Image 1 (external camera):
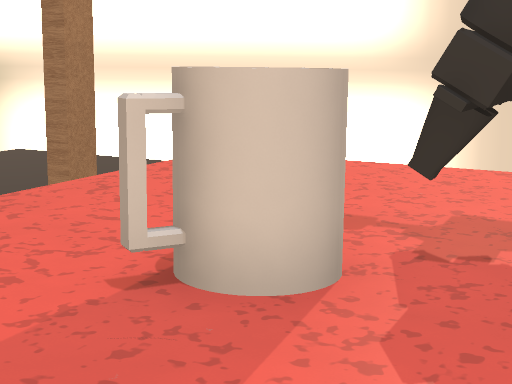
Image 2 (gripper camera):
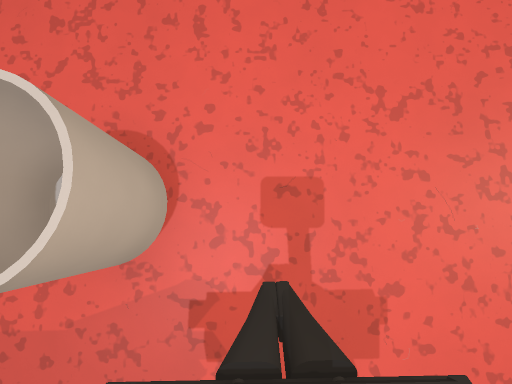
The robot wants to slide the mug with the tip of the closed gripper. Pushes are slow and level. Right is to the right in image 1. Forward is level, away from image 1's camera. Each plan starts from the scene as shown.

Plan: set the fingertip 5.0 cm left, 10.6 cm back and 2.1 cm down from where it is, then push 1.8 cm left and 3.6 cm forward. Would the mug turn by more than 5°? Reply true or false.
true

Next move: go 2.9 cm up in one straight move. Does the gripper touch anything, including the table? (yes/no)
no

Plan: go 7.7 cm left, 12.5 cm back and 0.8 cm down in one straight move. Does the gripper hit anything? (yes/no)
yes

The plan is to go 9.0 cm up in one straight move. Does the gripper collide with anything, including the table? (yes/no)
no
